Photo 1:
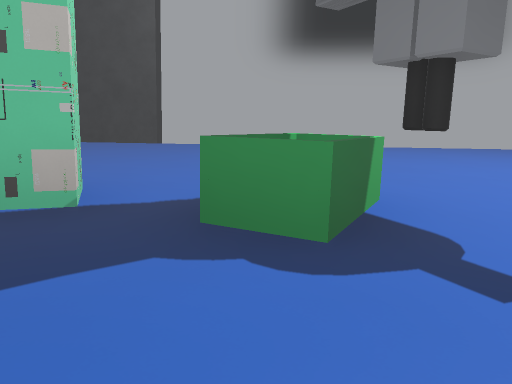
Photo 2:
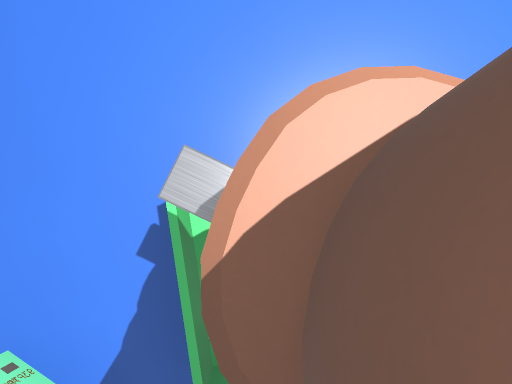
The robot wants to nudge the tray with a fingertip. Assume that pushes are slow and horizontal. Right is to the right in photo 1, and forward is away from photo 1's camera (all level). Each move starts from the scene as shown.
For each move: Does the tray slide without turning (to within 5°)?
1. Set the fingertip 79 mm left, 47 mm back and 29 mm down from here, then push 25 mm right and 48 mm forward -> Yes
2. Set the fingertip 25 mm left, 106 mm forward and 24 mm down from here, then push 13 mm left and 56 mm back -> Yes
